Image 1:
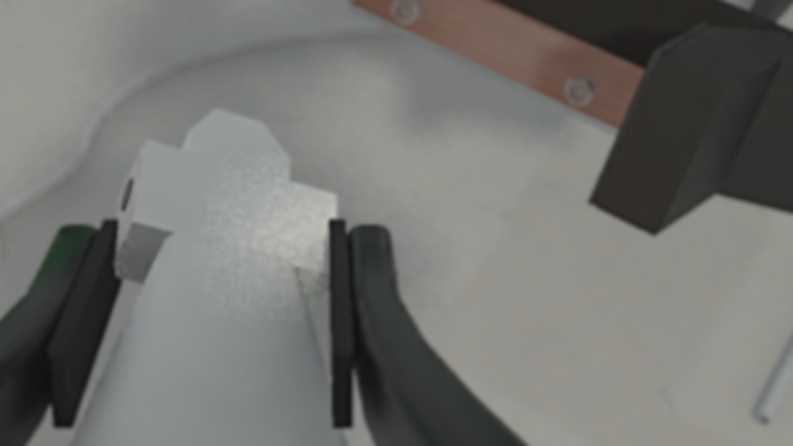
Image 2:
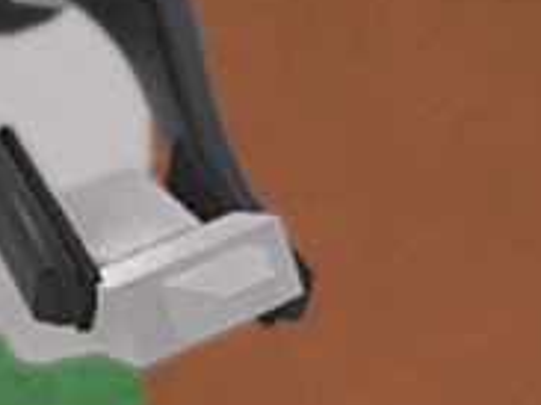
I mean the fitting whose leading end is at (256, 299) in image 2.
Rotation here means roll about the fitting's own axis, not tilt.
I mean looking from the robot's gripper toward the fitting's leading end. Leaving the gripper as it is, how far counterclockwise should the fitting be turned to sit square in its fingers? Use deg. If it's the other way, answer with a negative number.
+22

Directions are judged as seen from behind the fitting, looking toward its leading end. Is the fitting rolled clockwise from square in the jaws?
yes

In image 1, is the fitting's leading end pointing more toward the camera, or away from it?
away

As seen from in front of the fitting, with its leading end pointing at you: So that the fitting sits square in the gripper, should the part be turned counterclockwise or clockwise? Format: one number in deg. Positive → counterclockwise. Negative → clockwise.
-22

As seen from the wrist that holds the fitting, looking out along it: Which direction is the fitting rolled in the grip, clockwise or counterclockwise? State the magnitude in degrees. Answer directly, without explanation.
22° clockwise
